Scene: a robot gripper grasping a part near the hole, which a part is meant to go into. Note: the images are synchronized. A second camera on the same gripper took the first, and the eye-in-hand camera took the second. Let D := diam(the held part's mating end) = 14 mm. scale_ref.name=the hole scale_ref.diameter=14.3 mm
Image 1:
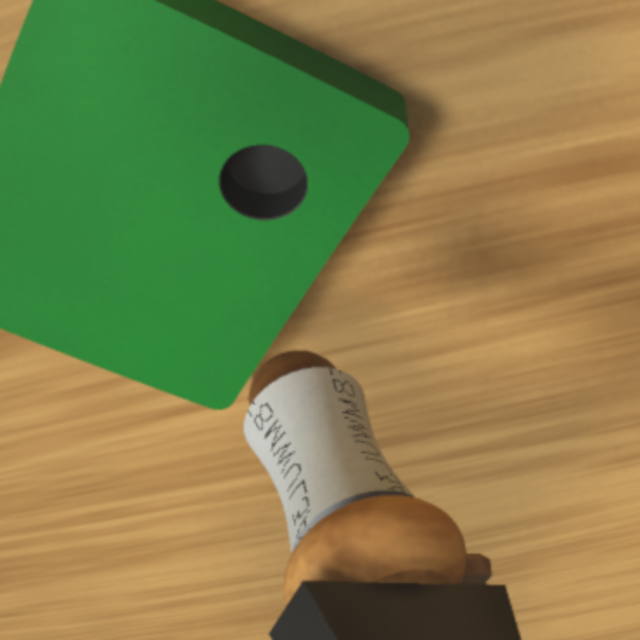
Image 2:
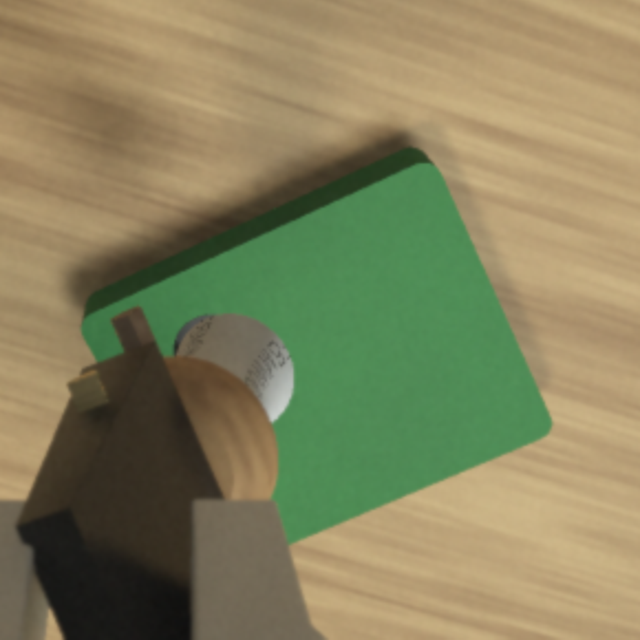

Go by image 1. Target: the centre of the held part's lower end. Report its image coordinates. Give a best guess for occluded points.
(290, 381)
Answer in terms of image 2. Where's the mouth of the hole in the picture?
(211, 349)
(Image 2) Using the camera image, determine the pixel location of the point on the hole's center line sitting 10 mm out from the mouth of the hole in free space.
(213, 375)
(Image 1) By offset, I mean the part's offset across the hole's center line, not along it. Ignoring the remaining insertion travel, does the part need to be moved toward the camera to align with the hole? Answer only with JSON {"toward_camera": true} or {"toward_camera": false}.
{"toward_camera": true}
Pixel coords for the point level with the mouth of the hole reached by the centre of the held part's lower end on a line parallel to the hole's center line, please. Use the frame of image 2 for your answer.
(233, 276)
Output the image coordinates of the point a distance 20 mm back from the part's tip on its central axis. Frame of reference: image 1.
(332, 478)
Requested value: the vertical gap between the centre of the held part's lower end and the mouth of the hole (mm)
31.0
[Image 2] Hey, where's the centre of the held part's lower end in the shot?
(244, 356)
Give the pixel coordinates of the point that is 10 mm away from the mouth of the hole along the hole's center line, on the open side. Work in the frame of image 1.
(258, 218)
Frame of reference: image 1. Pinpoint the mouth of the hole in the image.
(263, 183)
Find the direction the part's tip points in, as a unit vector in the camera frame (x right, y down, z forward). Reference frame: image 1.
[-0.44, -0.62, 0.65]
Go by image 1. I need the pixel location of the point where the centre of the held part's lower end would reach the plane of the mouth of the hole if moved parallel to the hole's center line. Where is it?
(298, 254)
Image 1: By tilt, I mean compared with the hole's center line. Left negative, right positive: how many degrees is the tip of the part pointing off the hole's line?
-18.1°
